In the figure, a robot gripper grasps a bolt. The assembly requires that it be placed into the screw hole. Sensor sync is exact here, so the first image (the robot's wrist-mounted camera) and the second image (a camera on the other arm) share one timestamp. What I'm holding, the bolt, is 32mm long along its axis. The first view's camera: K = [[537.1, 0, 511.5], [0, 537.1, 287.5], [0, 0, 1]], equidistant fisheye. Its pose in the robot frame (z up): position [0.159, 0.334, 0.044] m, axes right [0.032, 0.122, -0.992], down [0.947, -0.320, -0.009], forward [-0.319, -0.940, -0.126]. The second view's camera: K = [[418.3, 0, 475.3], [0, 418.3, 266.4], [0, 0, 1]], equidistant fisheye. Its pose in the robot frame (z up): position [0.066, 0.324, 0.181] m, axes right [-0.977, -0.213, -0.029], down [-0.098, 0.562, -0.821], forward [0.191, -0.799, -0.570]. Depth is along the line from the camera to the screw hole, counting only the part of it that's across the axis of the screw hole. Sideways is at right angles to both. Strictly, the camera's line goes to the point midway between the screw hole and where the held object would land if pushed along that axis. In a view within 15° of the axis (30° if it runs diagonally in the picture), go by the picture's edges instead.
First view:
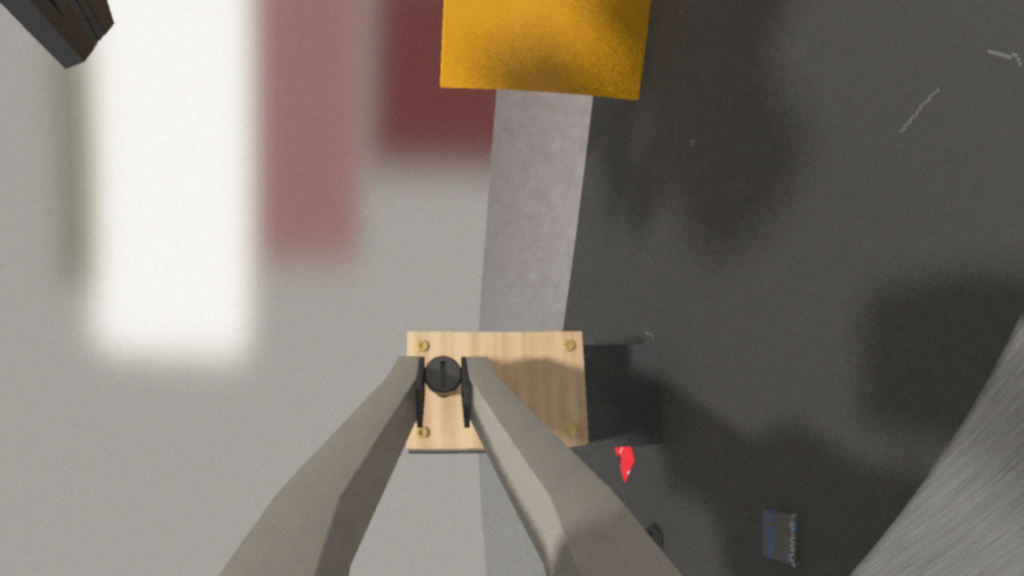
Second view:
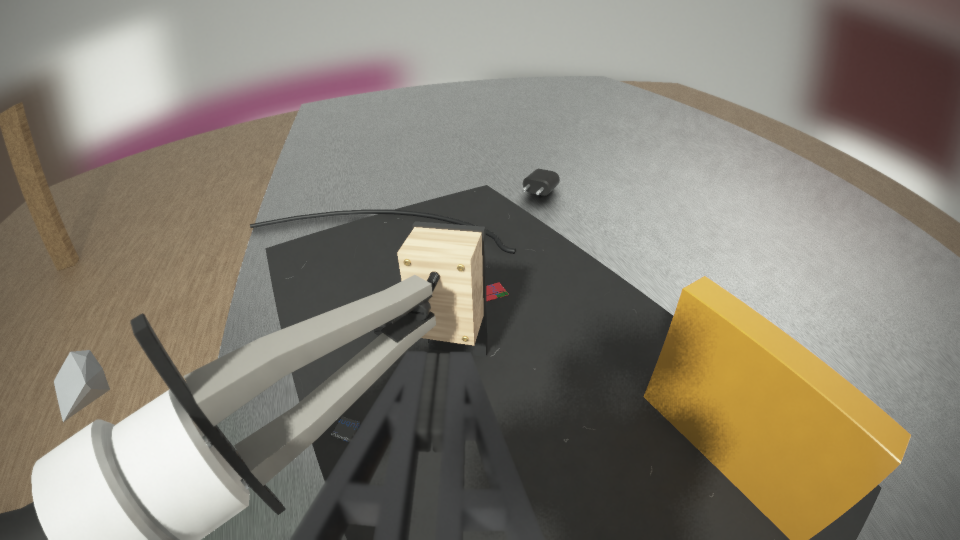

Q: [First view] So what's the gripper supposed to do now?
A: It's lined up and straight, so slide it straight in.
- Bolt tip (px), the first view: (443, 389)
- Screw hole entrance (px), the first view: (443, 389)
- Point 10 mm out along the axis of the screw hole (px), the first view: (443, 385)
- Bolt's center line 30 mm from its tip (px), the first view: (443, 375)
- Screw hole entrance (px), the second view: (434, 275)
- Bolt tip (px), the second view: (434, 276)
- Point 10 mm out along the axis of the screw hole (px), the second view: (429, 286)
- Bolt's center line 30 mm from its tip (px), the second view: (418, 310)
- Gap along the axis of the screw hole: 0.2 mm
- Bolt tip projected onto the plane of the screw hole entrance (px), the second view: (435, 275)
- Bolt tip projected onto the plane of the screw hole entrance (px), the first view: (443, 389)
